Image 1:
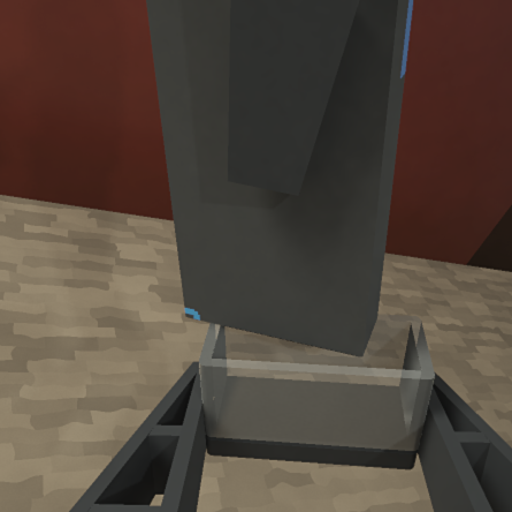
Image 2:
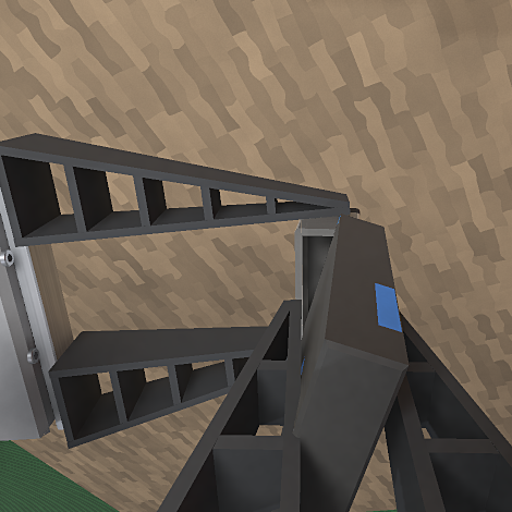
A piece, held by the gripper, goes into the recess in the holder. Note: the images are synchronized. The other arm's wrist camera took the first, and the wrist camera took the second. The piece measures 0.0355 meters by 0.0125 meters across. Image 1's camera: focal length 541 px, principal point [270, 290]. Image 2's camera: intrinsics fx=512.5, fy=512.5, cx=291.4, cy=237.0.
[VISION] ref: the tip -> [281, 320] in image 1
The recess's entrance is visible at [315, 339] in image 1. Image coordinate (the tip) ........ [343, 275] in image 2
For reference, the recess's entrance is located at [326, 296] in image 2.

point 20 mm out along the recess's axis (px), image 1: [321, 245]
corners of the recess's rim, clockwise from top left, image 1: [224, 312], [410, 322], [421, 370], [211, 358]
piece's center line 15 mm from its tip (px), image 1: [280, 253]
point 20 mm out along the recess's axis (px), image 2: [322, 328]
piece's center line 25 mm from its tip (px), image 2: [340, 312]
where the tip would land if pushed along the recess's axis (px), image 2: [343, 275]
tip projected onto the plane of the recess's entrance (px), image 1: [280, 322]
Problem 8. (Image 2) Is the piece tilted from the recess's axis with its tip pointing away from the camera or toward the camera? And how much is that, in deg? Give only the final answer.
1° away
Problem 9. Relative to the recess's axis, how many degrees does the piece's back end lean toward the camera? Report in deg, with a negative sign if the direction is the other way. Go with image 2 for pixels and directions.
1
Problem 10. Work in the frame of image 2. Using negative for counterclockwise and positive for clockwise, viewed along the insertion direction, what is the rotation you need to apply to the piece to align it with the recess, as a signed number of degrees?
-16°
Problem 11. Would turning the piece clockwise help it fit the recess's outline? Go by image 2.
No.
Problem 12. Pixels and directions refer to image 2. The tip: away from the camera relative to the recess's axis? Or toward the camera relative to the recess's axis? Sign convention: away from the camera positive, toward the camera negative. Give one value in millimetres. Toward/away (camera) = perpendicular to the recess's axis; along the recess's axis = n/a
-7.3
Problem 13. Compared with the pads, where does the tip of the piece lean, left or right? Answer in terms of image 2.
right
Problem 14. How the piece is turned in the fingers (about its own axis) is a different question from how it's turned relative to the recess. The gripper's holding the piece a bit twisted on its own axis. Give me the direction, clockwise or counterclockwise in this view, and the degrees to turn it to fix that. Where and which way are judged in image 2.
Counterclockwise, 16°
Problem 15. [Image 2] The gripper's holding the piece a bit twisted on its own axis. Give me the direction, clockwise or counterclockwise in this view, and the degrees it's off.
Clockwise, 16°
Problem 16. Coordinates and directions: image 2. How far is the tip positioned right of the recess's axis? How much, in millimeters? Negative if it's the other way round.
4.1
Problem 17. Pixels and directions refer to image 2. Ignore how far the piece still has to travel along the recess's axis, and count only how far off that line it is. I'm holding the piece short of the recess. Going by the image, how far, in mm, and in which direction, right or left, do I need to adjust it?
4.1 mm, left
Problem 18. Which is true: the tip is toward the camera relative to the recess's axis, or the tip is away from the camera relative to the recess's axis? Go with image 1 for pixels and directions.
away
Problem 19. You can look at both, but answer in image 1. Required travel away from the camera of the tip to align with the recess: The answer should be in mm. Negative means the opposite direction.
-4.8
